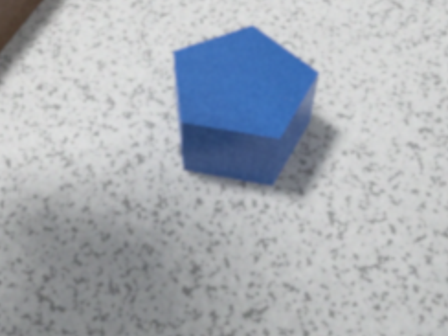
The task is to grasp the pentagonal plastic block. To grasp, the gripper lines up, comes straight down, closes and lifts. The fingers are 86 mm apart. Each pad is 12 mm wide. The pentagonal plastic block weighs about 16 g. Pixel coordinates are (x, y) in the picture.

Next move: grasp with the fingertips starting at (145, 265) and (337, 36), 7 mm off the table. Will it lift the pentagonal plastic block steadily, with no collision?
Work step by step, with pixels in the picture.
Way in: clear.
The fingers overlap it by 13 mm from their tips.
Width at the pads: 31 mm
Once gripped, the pads press on it about 20° from head-on.
Weight: about 16 g
Center of mass: (239, 105), 7 mm horizontally from the middle of where it's gripped
The pads can hold that.
Answer: Yes.
